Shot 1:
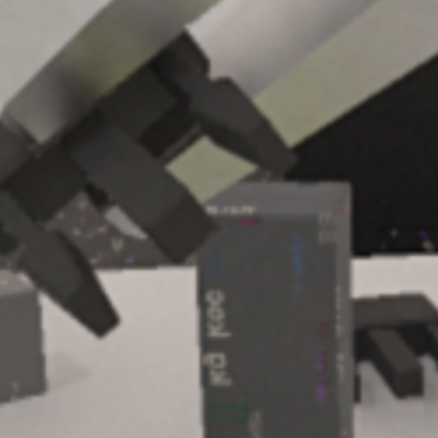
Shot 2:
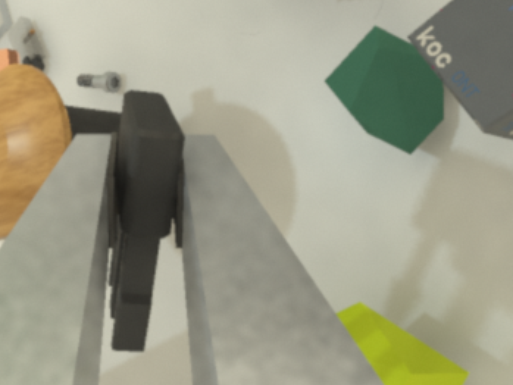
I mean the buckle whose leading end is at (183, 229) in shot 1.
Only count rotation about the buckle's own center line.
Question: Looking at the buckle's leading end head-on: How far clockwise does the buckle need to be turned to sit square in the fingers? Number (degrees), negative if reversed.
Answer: -5
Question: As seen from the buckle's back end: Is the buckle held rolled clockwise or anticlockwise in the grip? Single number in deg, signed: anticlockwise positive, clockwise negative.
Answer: 5
